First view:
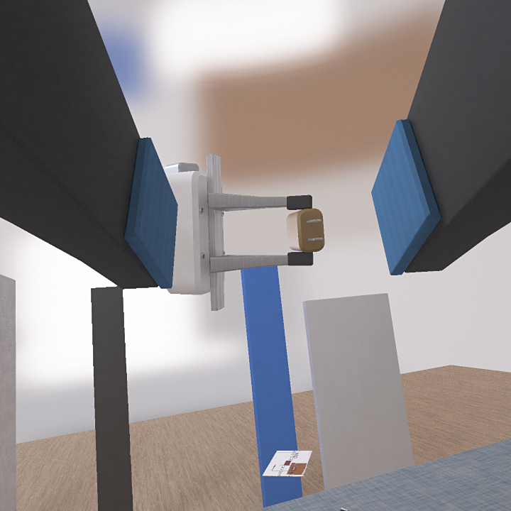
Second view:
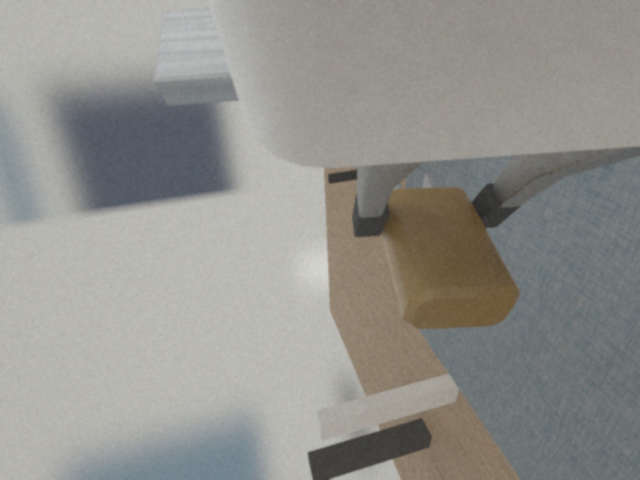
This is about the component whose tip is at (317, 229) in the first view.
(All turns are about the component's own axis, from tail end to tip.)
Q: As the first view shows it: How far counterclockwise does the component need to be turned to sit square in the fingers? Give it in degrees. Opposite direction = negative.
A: -3.4
